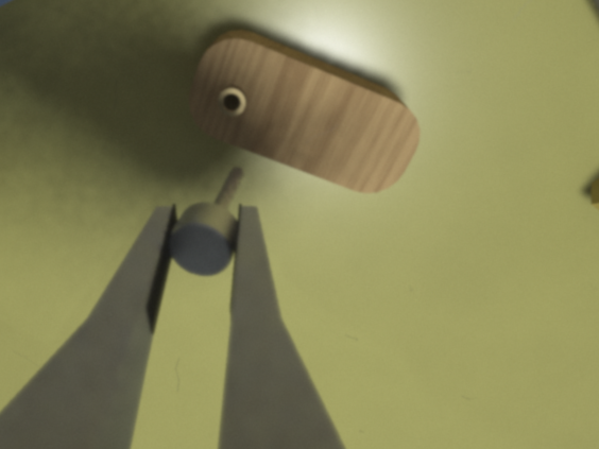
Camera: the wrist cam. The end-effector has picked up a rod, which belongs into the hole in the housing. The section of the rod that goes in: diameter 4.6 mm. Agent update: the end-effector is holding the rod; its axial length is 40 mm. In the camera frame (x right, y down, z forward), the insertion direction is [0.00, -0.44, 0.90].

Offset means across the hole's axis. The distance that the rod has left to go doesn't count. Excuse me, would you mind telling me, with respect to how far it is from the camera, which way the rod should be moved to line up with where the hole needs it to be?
Nearer the camera

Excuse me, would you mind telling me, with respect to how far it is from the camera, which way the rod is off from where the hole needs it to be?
Too far from the camera

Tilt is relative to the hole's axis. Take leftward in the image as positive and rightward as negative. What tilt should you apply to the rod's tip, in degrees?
8°

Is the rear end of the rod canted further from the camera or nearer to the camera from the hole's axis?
Further

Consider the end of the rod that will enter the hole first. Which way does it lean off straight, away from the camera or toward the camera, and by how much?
Toward the camera, 8°

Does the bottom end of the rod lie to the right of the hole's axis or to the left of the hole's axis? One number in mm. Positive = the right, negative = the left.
6

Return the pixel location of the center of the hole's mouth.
[231, 102]

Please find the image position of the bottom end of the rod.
[237, 173]

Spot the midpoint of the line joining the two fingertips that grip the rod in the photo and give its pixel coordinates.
[208, 216]

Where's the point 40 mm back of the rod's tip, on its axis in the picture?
[199, 250]

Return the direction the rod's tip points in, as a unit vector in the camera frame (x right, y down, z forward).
[0.18, -0.53, 0.83]

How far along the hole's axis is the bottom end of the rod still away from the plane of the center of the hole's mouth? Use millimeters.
Unclear from nearly end-on: roughly 0 to 16 mm. A look from the side would help.

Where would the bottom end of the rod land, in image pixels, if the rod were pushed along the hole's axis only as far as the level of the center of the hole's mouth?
[238, 170]

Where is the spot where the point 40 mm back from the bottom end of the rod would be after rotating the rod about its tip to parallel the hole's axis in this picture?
[227, 236]
